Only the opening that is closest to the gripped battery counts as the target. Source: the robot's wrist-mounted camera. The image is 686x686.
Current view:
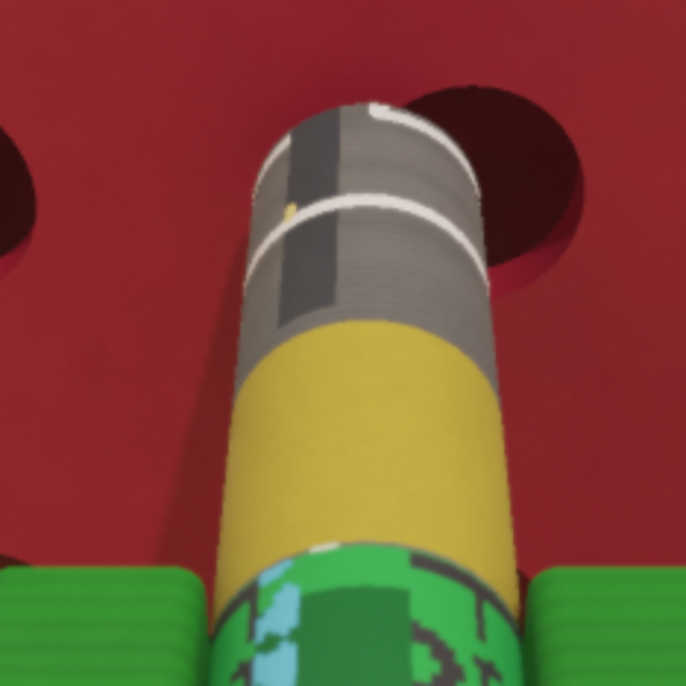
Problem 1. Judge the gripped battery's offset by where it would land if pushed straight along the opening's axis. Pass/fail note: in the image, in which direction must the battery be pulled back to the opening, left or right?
Right
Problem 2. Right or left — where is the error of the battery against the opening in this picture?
Left
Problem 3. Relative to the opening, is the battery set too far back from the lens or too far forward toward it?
Too far forward toward the lens, 0.9 mm.
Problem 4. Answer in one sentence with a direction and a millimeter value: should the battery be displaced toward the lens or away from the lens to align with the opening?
It should be displaced 0.9 mm away from the lens.
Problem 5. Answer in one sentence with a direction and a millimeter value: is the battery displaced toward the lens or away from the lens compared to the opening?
It is displaced 0.9 mm toward the lens.
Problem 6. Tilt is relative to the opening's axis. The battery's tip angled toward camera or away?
toward
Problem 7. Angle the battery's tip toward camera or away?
away
